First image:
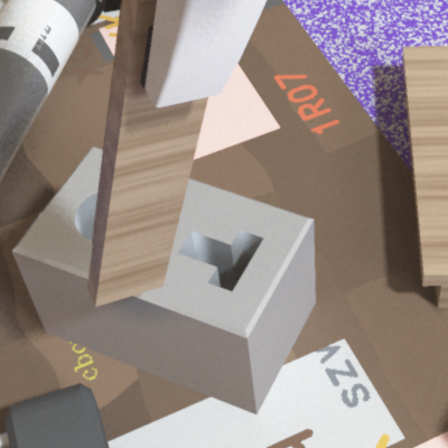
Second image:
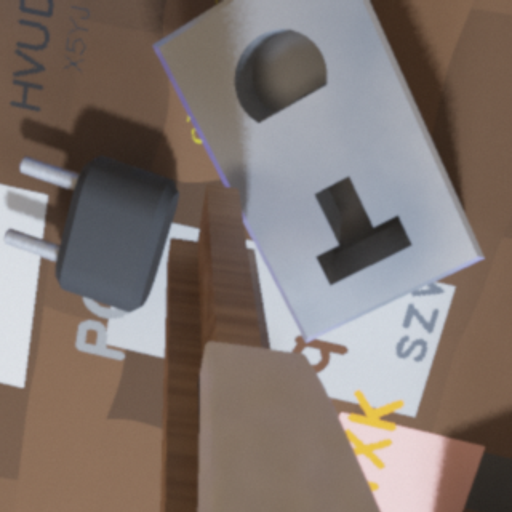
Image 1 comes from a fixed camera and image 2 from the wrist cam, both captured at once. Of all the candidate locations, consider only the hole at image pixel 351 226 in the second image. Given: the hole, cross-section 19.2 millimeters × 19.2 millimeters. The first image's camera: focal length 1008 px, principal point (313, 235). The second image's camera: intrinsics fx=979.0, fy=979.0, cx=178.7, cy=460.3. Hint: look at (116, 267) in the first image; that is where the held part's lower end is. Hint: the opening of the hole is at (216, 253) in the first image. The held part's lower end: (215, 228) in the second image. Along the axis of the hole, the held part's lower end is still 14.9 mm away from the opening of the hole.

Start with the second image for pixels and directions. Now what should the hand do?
Tilt the held part's tail end 10 degrees left and 11 degrees toward the top of the picture, pivoting on its tip. Turn it 39 degrees counterclockwise, as seen from its tail end. Move the held part 27.1 mm right and 1.3 mm toward the bottom of the picture. Then guide it straight in.
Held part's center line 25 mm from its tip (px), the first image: (126, 209)
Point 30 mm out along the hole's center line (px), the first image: (205, 179)
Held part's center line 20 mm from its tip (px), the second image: (218, 268)
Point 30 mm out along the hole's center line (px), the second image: (348, 253)
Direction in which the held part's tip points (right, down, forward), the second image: [0.00, -0.57, 0.82]
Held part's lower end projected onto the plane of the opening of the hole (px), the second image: (224, 216)
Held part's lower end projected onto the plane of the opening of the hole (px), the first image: (126, 301)
